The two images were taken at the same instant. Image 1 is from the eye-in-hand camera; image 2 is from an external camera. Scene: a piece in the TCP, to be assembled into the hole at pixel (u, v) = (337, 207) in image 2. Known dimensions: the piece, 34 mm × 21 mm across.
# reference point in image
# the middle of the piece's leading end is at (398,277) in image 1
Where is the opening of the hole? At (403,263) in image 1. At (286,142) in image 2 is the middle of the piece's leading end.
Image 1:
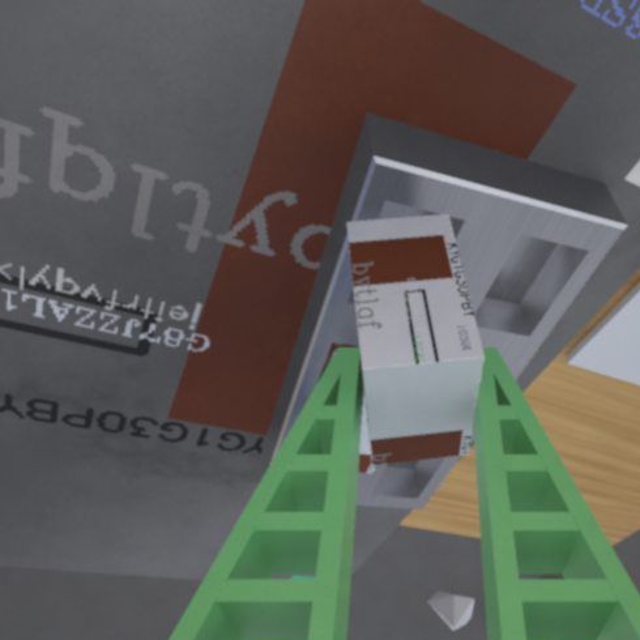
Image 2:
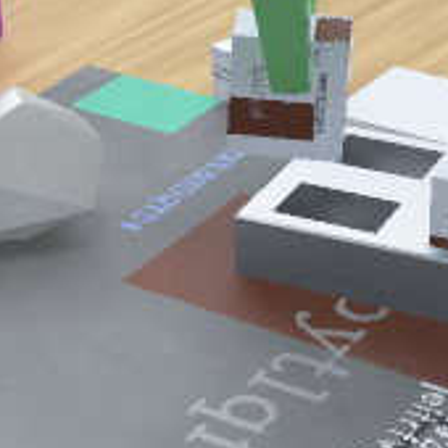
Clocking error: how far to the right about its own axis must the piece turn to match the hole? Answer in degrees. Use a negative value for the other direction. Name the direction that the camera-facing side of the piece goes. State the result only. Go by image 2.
-20
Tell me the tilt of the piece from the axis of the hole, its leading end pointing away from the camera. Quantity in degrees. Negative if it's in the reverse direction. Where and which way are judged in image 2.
0
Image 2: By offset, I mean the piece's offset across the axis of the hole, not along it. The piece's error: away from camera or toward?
Toward the camera.
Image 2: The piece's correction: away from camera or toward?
Away from the camera.
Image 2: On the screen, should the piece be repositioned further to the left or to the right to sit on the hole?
It should be repositioned further to the right.
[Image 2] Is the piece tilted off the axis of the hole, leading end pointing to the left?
Yes
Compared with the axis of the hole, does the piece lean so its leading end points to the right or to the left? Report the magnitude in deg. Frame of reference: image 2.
4 degrees left
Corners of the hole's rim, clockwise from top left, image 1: (385,200), (465,220), (418,315), (347,302)
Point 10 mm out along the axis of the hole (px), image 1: (407,288)
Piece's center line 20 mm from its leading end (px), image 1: (410,345)
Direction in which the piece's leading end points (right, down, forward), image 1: [-0.13, -0.81, 0.57]
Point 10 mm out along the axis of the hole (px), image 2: (337,178)
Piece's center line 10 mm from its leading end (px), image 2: (288,112)
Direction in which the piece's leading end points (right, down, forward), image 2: [-0.06, 0.89, 0.46]
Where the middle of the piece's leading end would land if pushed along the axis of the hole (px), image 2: (286,210)
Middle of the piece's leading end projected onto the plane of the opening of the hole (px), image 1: (389,216)
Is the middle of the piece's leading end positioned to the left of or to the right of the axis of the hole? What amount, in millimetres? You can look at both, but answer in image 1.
1.6 mm left
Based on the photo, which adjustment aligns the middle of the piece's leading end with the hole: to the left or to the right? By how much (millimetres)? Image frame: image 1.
1.6 mm right
